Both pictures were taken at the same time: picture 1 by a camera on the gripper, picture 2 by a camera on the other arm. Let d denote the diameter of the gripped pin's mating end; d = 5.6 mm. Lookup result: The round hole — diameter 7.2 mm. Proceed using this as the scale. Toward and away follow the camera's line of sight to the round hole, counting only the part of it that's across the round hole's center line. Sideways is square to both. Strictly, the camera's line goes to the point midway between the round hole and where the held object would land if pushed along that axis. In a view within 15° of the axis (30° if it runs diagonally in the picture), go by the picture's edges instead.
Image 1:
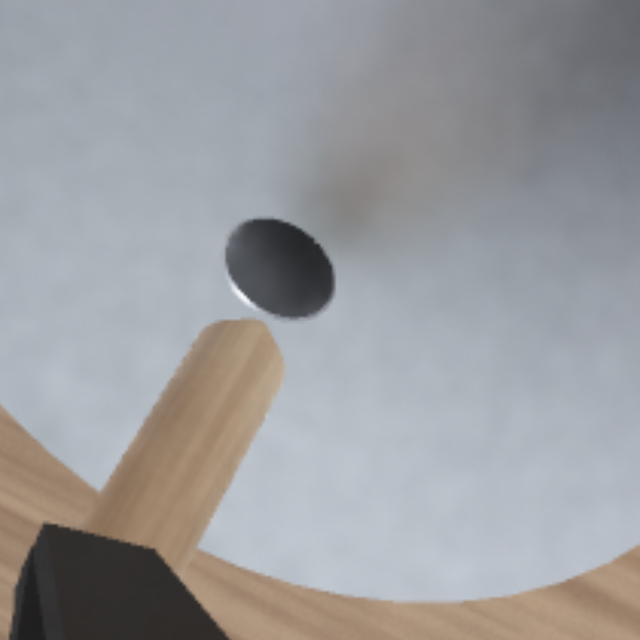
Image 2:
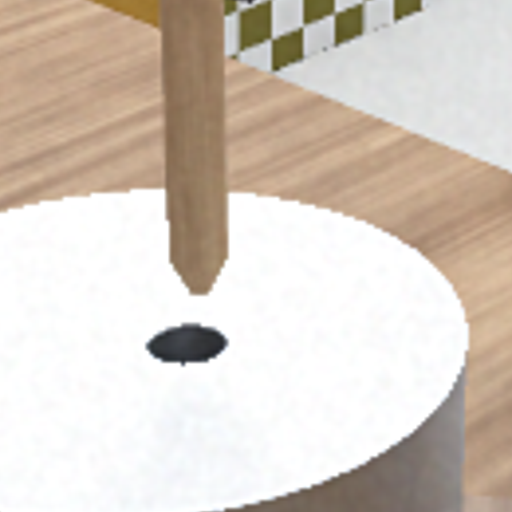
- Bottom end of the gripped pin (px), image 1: (255, 333)
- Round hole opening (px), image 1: (277, 270)
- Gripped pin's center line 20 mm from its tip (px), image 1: (141, 531)
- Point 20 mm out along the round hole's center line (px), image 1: (138, 466)
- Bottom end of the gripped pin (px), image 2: (199, 292)
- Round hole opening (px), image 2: (187, 344)
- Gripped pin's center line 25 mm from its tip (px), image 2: (192, 29)
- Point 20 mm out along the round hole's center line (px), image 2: (184, 147)
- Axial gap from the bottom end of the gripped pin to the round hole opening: 5.3 mm
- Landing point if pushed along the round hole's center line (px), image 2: (200, 343)
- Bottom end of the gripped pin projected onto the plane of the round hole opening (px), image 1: (287, 285)
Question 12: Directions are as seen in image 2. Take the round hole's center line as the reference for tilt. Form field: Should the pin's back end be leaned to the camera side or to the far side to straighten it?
The back end should be leaned 8° to the camera side.
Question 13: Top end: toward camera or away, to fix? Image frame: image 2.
toward
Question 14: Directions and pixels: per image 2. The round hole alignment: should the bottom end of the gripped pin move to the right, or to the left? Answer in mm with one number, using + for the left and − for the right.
1.2
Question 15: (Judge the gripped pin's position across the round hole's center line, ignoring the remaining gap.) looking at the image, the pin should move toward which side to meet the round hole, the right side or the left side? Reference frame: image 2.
the left side
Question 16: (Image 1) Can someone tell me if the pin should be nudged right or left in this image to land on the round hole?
It should be nudged left.
